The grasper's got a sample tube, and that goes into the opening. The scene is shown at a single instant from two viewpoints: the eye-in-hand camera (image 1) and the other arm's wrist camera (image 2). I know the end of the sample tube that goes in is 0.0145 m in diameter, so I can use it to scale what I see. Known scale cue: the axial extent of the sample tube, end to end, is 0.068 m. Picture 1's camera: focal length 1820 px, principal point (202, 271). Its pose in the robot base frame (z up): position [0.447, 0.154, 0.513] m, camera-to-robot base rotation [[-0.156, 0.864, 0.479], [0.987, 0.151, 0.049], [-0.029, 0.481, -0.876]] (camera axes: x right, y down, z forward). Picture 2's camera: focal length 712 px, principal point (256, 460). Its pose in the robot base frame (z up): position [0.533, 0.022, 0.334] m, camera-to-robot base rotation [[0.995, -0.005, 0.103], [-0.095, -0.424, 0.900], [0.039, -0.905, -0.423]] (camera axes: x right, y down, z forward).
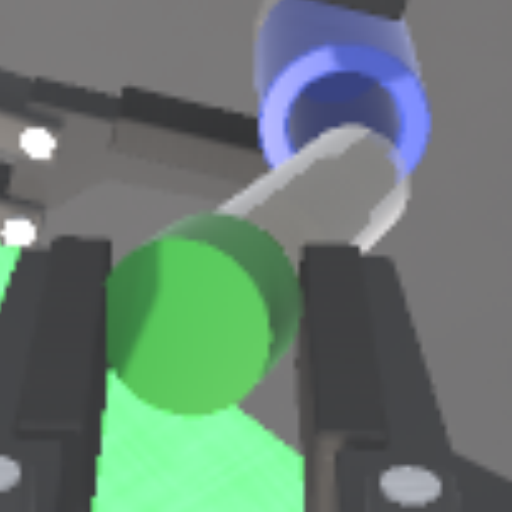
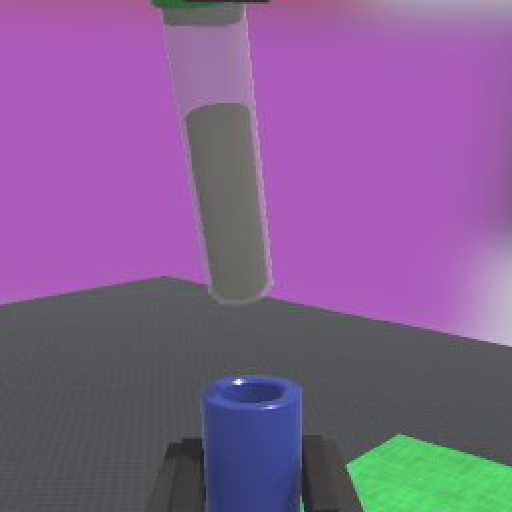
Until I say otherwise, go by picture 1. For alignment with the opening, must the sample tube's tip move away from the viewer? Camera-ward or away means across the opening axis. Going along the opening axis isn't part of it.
Yes

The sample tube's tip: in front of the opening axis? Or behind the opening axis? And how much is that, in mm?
1.9 mm in front

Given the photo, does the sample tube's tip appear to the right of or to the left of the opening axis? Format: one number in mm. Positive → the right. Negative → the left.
0.3

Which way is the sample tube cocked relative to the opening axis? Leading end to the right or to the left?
Right

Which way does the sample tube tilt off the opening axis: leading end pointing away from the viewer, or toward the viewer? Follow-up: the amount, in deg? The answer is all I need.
13° away

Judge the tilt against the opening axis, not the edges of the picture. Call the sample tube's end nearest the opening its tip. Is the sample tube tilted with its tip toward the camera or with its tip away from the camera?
It's tilted 13° with its tip away from the camera.
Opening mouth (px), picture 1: (344, 126)
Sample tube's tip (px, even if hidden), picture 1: (355, 180)
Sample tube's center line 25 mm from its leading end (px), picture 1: (303, 224)
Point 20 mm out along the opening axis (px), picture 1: (353, 181)
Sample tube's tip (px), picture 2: (241, 289)
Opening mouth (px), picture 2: (251, 390)
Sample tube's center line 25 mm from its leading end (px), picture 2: (226, 180)
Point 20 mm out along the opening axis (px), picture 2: (249, 307)
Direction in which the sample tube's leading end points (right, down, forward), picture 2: [0.10, 0.71, 0.70]
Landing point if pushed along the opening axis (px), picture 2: (243, 391)
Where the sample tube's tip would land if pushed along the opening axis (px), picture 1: (344, 113)
